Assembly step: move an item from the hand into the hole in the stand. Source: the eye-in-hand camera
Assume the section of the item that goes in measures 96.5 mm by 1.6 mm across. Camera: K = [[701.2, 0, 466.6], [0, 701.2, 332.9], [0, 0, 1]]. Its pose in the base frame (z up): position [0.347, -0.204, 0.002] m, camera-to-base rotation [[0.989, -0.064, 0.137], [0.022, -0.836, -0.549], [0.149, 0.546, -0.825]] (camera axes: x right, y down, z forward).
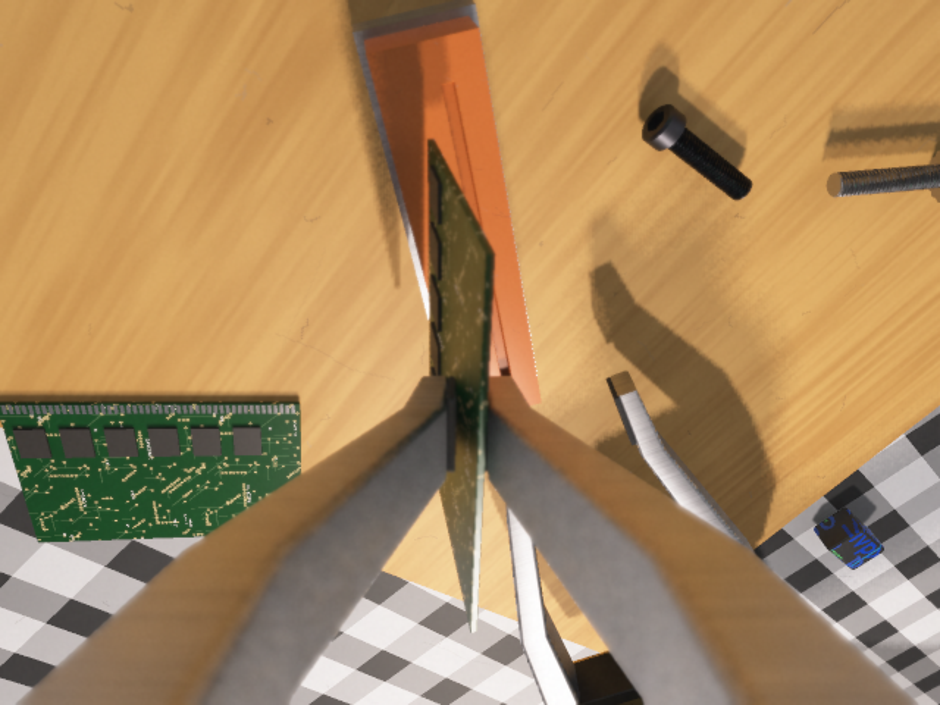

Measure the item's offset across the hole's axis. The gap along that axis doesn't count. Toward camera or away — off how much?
6.9 mm away from the camera.
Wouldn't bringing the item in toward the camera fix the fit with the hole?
Yes
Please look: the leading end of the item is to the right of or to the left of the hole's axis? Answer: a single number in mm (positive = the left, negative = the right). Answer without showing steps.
17.9
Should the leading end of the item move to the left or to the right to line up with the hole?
Right
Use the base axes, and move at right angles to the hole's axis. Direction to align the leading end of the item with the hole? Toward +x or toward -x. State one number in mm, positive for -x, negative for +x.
-15.6
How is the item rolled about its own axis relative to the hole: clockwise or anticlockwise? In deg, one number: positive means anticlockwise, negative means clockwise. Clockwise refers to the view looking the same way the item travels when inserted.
-12
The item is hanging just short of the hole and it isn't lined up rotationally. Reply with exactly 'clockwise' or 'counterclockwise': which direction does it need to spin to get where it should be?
counterclockwise
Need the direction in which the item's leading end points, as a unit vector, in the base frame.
[-0.04, -0.03, -1.00]
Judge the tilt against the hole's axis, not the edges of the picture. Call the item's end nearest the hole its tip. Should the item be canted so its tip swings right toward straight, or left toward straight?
Right
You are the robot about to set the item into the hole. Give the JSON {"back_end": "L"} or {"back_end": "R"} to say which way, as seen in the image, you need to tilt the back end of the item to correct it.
{"back_end": "L"}
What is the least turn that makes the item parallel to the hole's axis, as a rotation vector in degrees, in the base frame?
[2, -2, 0]
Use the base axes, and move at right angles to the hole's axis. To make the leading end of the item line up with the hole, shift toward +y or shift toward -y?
+y
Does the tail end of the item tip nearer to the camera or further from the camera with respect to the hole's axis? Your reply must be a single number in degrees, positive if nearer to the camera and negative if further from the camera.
1
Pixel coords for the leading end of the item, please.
(431, 312)
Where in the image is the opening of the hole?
(483, 259)
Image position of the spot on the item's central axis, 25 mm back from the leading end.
(446, 362)
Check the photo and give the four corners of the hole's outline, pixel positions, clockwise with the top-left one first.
(442, 89), (455, 86), (513, 388), (503, 390)
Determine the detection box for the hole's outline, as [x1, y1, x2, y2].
[442, 86, 513, 390]
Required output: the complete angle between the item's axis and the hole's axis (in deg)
3
